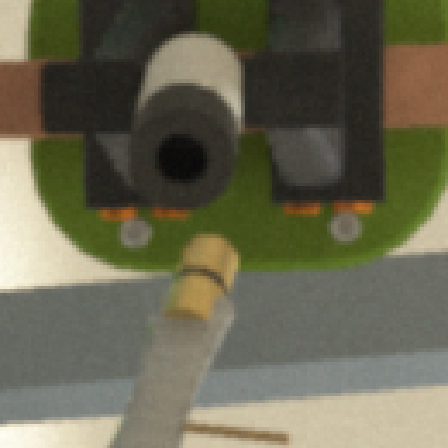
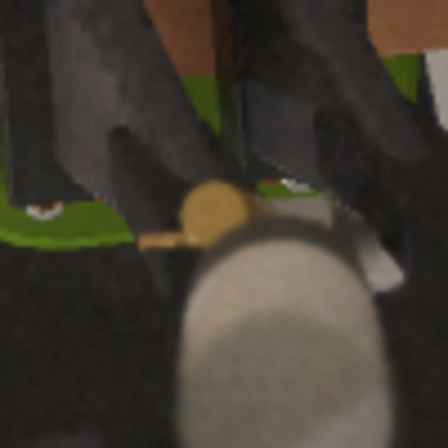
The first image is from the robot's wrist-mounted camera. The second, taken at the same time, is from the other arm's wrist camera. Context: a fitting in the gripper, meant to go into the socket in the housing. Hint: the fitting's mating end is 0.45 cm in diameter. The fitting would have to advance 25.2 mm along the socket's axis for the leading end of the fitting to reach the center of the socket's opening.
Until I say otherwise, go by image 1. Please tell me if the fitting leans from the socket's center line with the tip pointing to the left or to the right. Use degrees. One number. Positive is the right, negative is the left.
7
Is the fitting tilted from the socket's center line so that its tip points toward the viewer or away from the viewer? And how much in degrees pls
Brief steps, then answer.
If it were straight, the fitting would be seen about 23° from end-on
It's seen about 39° from end-on
Its back end leans 39 - 23 = 16° away from the viewer, so its tip points toward the viewer
Answer: toward, 16°
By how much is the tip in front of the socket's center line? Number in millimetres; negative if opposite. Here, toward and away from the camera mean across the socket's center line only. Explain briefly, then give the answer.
Image 1: tip at (211, 256), socket at (181, 160)
Image 2: tip at (214, 215), socket at (279, 306)
Let g be the gap along the axis, d the offset away from image 1's camera, and s the offset to the right in image 1
s ≈ 3.8 mm
In image 1 it looks 7.2 mm out along the axis: 0.35 g + 0.94 d - 0.03 s = 7.2
In image 2 it looks 6.1 mm out along the axis: 0.21 g - 0.96 d - 0.17 s = 6.1
Solving: g = 25.1 mm, d = -1.5 mm
Answer: 1.5
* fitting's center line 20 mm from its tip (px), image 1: (155, 418)
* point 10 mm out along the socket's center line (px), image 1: (174, 199)
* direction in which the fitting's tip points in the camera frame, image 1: [0.27, -0.64, 0.72]
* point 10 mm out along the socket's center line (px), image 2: (278, 270)
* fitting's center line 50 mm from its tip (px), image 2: (329, 250)
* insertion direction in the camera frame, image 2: [-0.01, 0.05, -1.00]
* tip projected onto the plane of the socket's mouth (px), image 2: (206, 294)
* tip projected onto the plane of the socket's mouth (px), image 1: (223, 150)
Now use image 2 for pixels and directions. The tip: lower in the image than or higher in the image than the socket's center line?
higher
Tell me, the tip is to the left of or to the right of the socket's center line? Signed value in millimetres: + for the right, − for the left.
-4.0
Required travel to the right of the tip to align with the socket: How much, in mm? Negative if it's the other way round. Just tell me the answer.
4.0
